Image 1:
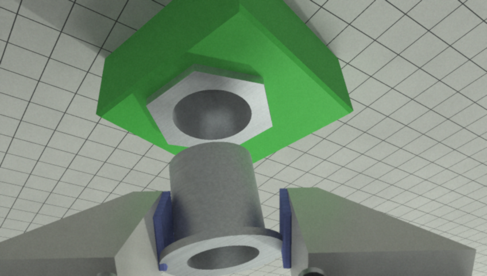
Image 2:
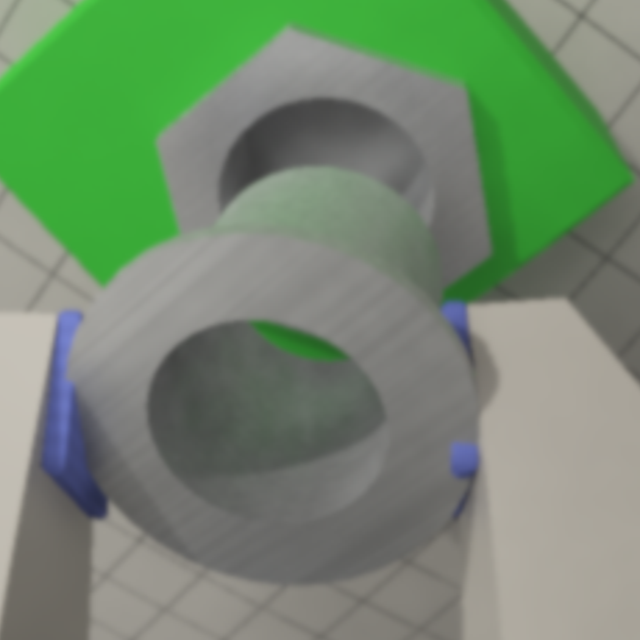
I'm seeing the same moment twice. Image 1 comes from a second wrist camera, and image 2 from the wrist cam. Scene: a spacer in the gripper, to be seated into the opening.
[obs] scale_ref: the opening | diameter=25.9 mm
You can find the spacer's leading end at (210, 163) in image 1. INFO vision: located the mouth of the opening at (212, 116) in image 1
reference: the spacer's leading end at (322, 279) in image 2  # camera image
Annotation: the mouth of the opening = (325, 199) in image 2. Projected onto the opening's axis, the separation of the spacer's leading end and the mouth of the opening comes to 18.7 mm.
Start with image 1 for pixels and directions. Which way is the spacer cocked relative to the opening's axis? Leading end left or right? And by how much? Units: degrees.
left, 5°

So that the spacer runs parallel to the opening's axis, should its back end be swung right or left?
left

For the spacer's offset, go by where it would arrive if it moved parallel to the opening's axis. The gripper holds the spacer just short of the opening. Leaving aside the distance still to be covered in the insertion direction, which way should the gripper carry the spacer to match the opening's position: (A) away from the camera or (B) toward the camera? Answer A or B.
A

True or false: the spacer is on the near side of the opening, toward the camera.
True

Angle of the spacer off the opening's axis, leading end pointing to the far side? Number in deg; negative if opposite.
-4
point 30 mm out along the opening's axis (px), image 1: (215, 198)
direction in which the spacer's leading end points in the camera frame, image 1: [-0.16, -0.84, 0.52]
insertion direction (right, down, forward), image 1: [-0.08, -0.81, 0.59]
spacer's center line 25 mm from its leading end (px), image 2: (274, 404)
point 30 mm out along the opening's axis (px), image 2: (302, 330)
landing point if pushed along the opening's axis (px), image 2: (334, 204)
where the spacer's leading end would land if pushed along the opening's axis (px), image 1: (208, 115)

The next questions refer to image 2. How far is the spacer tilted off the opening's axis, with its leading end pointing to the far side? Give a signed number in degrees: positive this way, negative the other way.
3

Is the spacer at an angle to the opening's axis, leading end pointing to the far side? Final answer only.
yes

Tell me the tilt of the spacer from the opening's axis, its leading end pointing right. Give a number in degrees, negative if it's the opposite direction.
5

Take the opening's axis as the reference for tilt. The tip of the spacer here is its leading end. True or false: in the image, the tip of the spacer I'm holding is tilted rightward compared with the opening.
True
